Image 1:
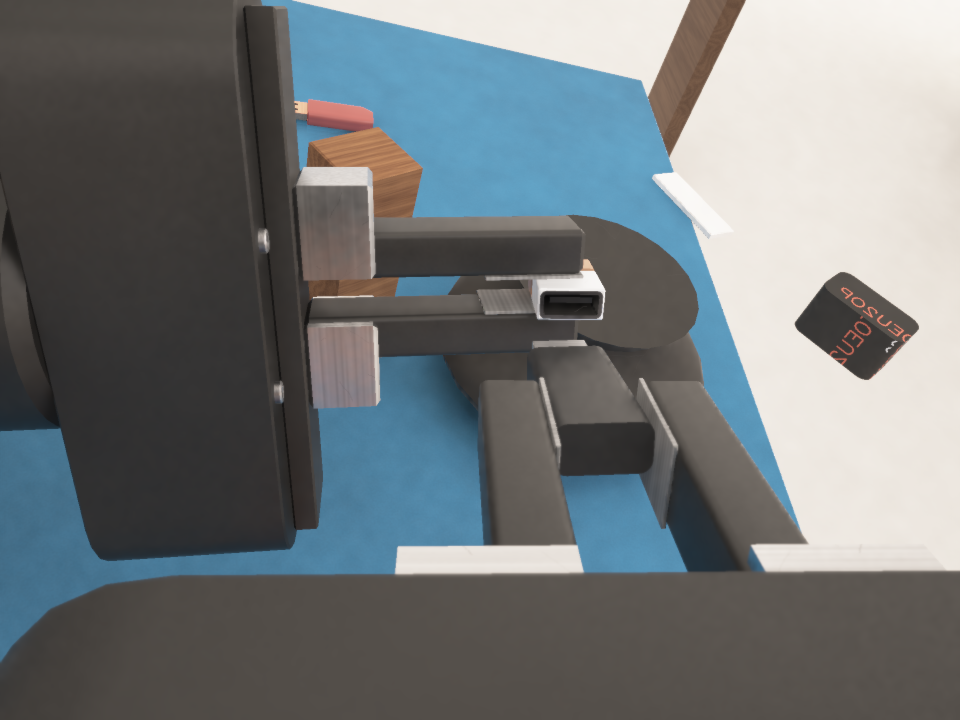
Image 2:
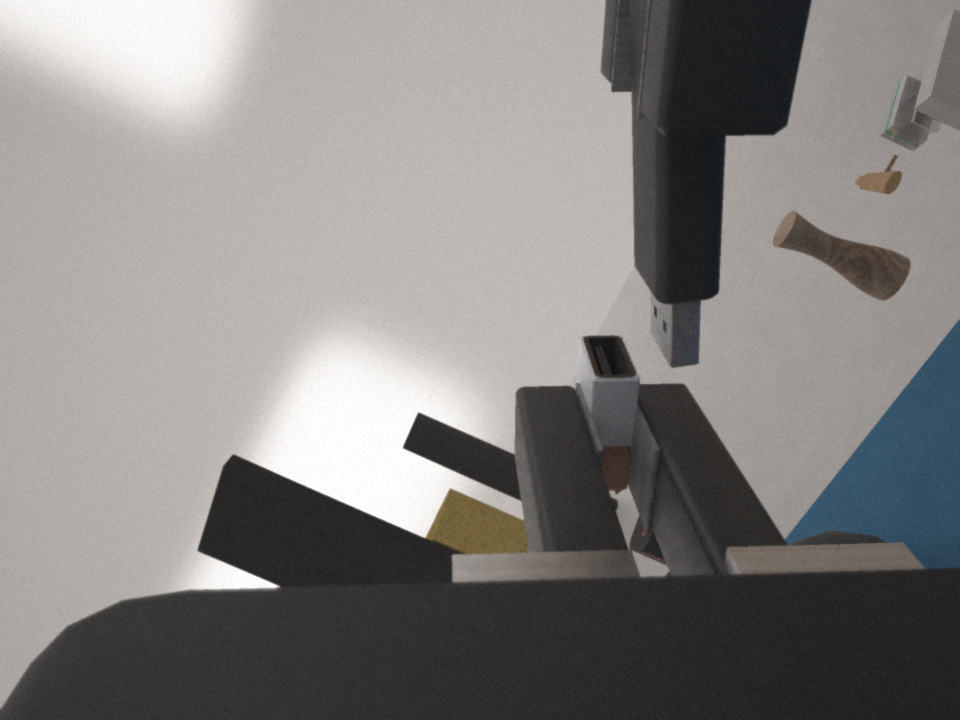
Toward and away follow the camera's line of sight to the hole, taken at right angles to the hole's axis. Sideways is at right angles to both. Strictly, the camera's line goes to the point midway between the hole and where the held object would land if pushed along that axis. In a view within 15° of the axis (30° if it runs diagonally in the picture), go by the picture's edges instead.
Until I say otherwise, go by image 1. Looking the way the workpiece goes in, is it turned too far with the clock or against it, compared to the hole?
Against it
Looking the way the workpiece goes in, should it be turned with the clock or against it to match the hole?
With it
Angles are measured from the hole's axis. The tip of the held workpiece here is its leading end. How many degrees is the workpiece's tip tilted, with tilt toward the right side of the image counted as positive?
-3°
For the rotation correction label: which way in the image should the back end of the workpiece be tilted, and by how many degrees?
Left, 3°
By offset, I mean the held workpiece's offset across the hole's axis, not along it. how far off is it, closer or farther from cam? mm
farther, 8.1 mm
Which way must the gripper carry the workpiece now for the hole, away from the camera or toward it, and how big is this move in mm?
Toward the camera, 8.1 mm.
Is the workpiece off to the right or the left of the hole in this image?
The left
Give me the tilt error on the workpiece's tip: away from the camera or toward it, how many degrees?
Away from the camera, 6°
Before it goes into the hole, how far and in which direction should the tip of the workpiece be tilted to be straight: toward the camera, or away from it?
6° toward the camera
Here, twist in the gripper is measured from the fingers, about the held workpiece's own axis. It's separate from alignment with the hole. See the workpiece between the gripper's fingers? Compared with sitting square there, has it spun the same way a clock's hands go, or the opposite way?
It has spun the opposite way to a clock's hands, by 2°.
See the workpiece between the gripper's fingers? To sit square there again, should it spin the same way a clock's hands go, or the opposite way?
It should spin the same way as a clock's hands, by 2°.
